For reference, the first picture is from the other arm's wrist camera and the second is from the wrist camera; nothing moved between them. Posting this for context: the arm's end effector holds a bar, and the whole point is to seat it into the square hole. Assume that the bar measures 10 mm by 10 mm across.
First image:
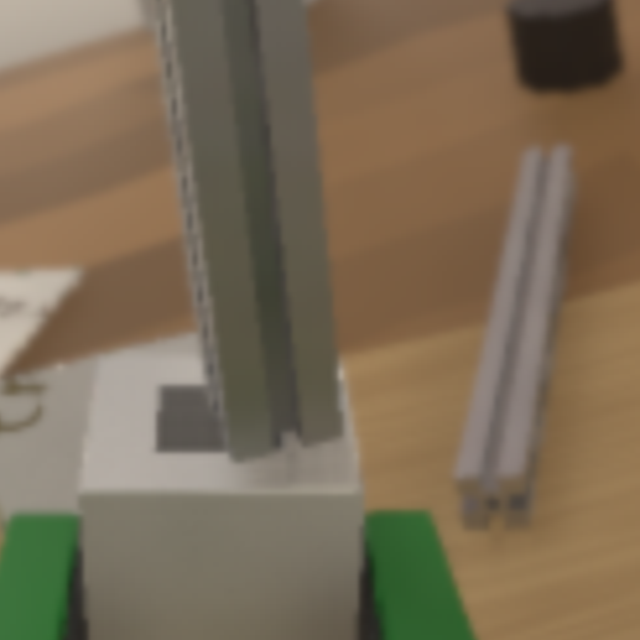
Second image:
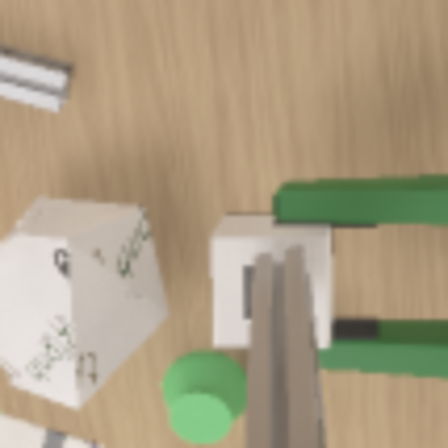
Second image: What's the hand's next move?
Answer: Swing the bar's rear end 6° to the left and 5° nearer to the camera, pivoting on its tip. Twist it 12° clockwise, as seen from its rear end. Move the bar 1.3 mm to the left and 5.4 mm further from the camera. Then slide it straight in.
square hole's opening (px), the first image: (220, 417)
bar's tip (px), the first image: (274, 419)
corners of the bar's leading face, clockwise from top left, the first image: (207, 401), (312, 377), (344, 437), (232, 464)
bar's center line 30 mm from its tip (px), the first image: (238, 110)
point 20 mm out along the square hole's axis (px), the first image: (219, 216)
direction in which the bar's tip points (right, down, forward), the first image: [0.11, 0.91, 0.39]
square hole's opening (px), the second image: (270, 293)
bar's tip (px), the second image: (283, 272)
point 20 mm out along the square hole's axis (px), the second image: (261, 320)
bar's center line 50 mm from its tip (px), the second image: (285, 379)
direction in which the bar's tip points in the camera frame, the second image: [-0.02, -0.26, 0.97]
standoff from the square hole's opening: 1.5 mm
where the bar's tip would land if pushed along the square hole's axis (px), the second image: (283, 270)
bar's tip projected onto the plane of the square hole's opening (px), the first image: (273, 433)
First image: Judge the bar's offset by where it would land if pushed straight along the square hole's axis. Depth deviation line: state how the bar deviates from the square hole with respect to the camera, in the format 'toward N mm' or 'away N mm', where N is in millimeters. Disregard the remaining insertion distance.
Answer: toward 2.7 mm
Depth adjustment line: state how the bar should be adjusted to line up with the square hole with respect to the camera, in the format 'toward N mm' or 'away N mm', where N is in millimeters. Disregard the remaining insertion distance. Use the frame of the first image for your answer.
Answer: away 2.7 mm
